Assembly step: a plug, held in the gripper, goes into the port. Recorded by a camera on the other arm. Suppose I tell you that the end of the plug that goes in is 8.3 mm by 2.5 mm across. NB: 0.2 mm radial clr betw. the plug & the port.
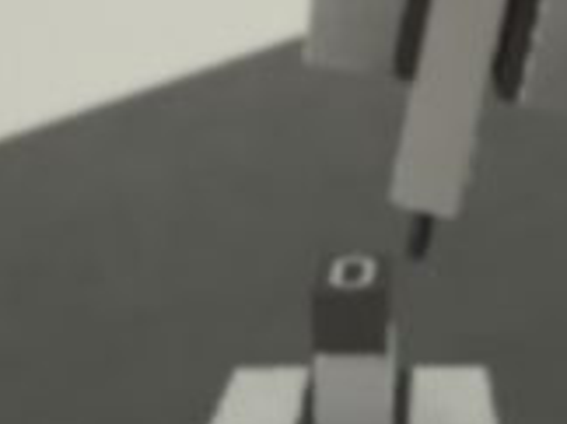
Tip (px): [417, 247]
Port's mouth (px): [353, 271]
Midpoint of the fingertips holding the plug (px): [453, 73]
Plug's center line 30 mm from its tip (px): [468, 7]
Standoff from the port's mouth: 2.9 mm
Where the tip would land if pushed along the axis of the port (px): [418, 270]
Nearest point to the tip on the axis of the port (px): [352, 248]
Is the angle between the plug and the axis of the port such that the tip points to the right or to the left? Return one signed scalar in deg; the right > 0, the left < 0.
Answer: -12
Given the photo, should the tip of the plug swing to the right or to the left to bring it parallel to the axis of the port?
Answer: Right
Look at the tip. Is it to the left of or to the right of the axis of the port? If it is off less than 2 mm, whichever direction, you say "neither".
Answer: Right
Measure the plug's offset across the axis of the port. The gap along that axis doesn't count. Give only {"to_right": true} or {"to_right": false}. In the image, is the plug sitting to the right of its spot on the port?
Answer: {"to_right": true}
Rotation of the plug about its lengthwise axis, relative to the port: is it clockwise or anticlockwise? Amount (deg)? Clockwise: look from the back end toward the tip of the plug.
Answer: Clockwise, 6 degrees
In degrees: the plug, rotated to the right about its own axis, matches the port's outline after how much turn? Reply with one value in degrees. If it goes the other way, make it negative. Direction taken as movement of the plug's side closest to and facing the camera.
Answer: +6
